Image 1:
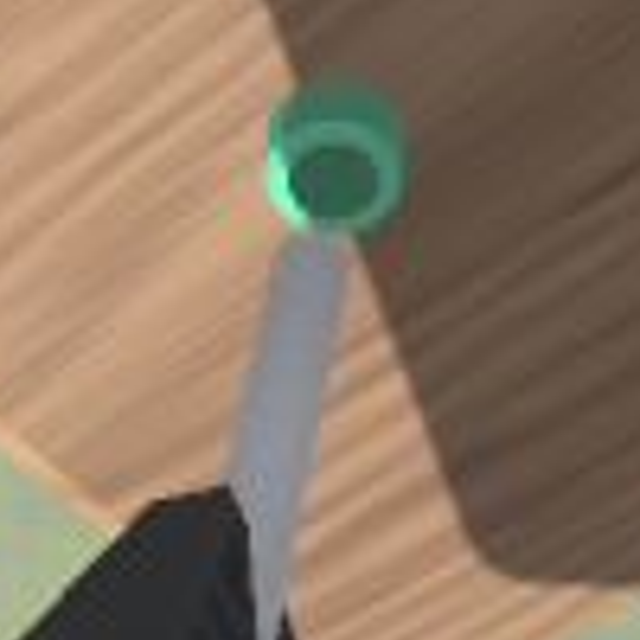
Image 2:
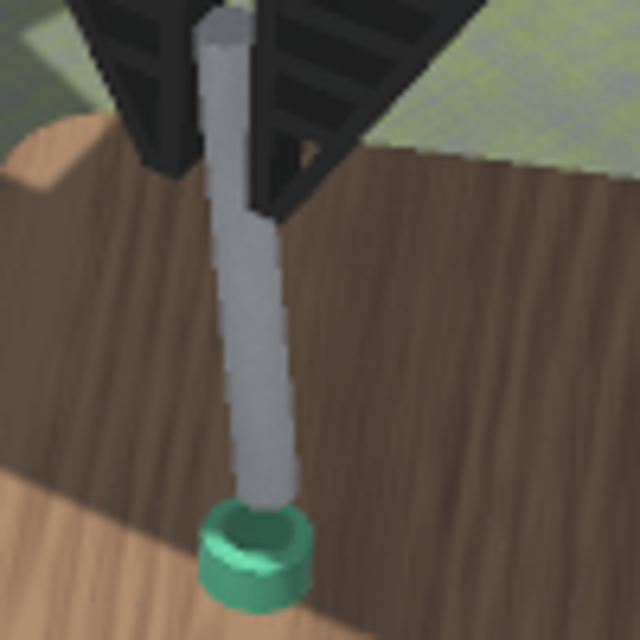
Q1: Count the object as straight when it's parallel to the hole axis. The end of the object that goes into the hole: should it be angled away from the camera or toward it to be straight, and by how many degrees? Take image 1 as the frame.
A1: Toward the camera, 5°

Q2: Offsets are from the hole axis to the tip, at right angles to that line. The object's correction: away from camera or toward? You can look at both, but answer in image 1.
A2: Toward the camera.

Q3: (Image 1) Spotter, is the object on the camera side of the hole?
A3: No

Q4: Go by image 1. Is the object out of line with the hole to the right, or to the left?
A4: left

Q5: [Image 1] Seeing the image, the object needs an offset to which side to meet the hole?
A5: The right

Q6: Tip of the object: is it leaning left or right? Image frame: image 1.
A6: Right.
